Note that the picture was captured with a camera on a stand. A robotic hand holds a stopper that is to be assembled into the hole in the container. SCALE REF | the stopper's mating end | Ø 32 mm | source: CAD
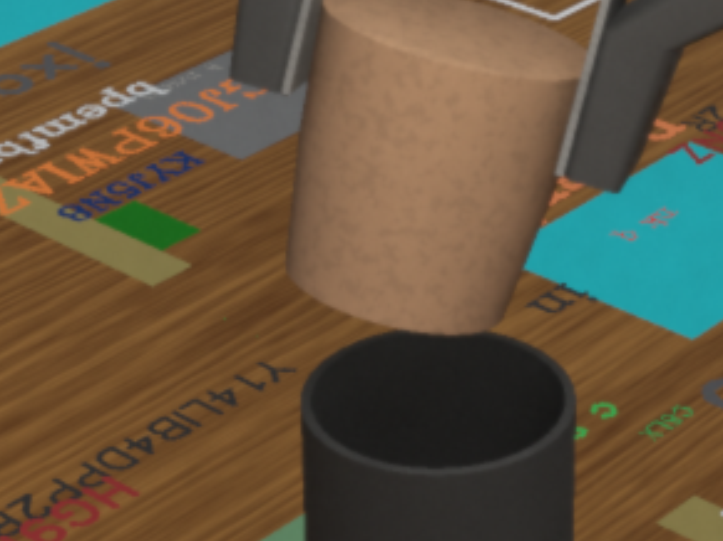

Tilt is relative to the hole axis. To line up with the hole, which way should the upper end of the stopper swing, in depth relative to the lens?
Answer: Toward the lens
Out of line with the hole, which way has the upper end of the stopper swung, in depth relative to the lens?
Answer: Away from the lens
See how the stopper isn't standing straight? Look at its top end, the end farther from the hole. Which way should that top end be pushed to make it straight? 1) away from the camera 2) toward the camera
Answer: 2
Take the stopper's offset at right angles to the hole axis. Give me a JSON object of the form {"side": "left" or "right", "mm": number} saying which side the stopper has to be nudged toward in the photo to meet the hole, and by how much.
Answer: {"side": "right", "mm": 5}
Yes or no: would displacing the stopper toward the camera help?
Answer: No
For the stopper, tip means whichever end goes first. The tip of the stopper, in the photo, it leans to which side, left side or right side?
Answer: left
